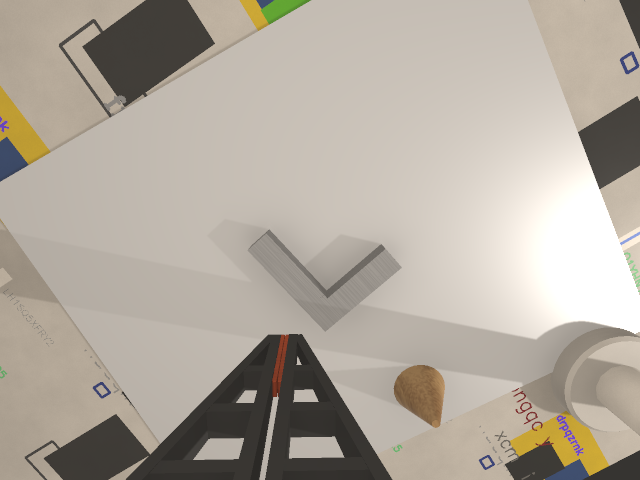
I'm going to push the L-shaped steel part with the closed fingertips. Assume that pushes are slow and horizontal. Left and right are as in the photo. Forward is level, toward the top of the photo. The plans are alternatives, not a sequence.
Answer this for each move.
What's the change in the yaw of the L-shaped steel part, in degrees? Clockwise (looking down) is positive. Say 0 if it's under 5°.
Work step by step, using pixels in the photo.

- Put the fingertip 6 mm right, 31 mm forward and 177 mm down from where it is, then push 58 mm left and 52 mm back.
Center of mass: (323, 280)
Path: (309, 198) to (237, 263)
Looking along the push, its line passes 56 mm right of the center of mass.
Pushing on the right turns it counterclockwise.
Answer: -24

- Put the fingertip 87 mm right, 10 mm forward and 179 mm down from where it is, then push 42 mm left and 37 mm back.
Center of mass: (323, 280)
Path: (412, 224) to (359, 269)
Looking along the push, its line passes 13 mm left of the center of mass.
Pushing on the left turns it clockwise.
Answer: 10
